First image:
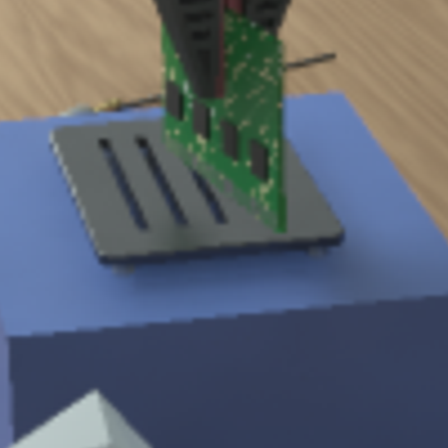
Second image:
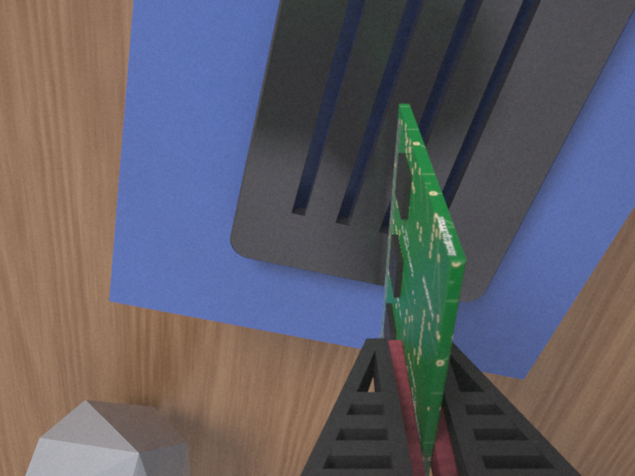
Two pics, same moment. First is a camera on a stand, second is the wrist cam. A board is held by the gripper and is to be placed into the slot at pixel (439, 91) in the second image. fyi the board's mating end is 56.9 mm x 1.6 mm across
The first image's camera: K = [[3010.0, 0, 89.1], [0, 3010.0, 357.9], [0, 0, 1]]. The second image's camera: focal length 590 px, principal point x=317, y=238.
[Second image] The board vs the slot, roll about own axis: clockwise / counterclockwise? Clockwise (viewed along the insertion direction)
counterclockwise
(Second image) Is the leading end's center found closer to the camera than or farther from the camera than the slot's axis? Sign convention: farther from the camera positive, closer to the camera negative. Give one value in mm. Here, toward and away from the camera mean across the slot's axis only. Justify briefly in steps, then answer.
The second image: leading end at x=391, y=254, slot at x=439, y=91
The first image: leading end at x=223, y=189, slot at x=198, y=176
Let g be the gap along the axis, d the offset away from the second image's camera, and s the offset to the right in the second image
s ≈ -15.8 mm
In the second image it looks 21.4 mm out along the axis: 0.38 g + 0.91 d + 0.19 s = 21.4
In the first image it looks -2.9 mm out along the axis: 0.93 g - 0.26 d + 0.25 s = -2.9
Solving: g = 7.7 mm, d = 23.6 mm
Answer: 23.6
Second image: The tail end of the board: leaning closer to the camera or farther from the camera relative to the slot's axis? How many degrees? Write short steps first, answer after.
Leading end at x=391, y=254
30 mm back along its center line: x=414, y=378
If it were straight, that would be at x=414, y=377
The difference has a component of 1.0 px farther from the camera
At about 5.12 px/mm, that's 1.0 / 5.12 = 0.2 mm
Its tail end leans asin(0.2 / 30) = 0° that way
Answer: 0 degrees
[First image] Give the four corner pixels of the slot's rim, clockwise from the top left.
x=169, y=133, x=181, y=132, x=229, y=222, x=217, y=223
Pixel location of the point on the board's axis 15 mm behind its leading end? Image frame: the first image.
x=222, y=123
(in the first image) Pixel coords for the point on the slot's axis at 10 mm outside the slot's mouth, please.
x=197, y=134
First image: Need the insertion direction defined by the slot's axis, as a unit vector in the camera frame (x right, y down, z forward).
[0.04, 0.91, 0.41]
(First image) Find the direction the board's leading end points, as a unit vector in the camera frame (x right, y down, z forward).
[0.03, 0.91, 0.42]
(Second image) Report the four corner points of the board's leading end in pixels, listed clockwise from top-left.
x=398, y=108, x=408, y=108, x=385, y=363, x=378, y=363
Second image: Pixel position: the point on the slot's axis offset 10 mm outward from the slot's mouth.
x=450, y=114
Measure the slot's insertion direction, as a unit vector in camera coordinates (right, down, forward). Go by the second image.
[0.00, -0.55, 0.84]
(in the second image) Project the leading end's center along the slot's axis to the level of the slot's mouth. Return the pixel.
x=387, y=231
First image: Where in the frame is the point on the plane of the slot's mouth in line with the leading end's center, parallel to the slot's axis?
x=223, y=222
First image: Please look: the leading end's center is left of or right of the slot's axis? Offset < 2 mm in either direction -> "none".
right
